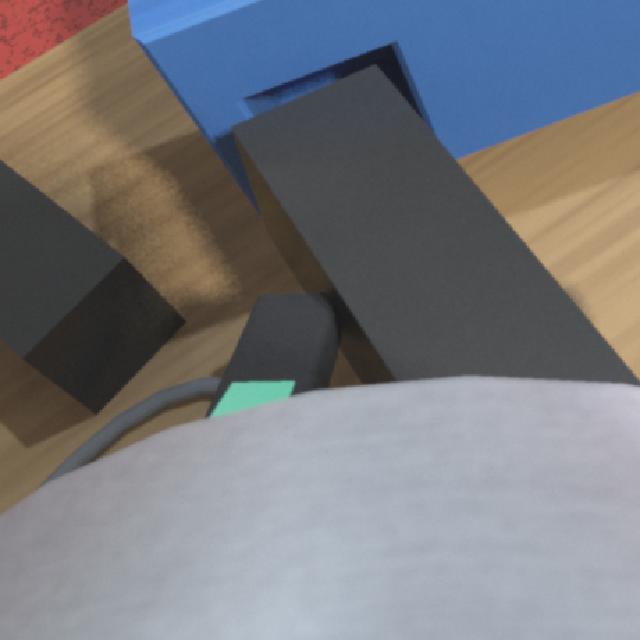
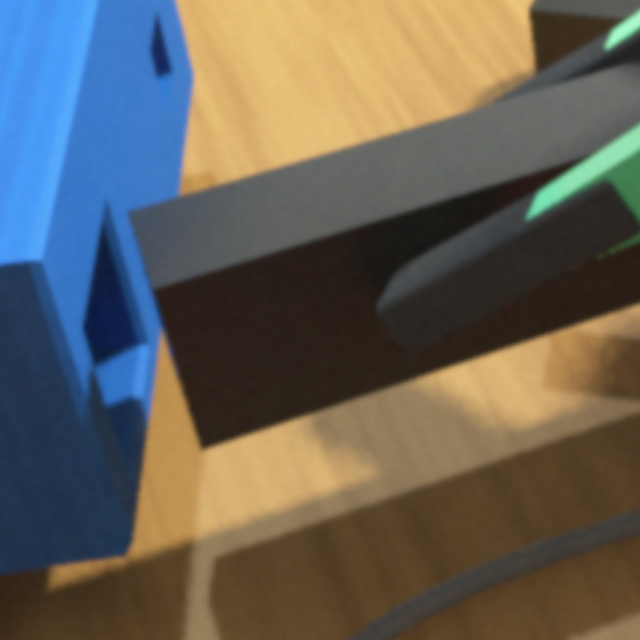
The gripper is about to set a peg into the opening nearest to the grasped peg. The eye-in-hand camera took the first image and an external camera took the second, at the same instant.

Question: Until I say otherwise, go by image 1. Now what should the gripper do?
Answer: Swing the peg's rear end 16° left and 3° away from the camera, pivoting on its tip. Turn it 11° counterclockwise, as seen from its rear end. Shift the peg 4.6 mm right and 3.1 mm away from the camera. Then guide it straight in.
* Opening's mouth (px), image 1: (344,126)
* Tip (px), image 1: (319,151)
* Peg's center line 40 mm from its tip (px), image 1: (452,336)
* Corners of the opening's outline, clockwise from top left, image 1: (243,103), (392,47), (434,146), (301,195)
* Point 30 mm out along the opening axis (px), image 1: (385,278)
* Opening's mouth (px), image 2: (118,337)
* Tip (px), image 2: (163,328)
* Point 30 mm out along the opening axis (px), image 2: (359,306)
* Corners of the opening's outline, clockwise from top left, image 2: (106,206), (147,344), (129,471), (84,329)
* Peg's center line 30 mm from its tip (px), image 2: (398,255)
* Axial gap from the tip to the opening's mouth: 6.7 mm
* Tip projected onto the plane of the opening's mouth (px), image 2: (107,336)
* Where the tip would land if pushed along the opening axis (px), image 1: (311,119)
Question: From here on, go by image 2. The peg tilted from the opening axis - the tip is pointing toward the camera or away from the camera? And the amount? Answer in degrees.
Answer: Toward, 12°
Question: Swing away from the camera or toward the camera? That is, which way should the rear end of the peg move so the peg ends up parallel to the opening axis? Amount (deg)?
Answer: Toward, 12°
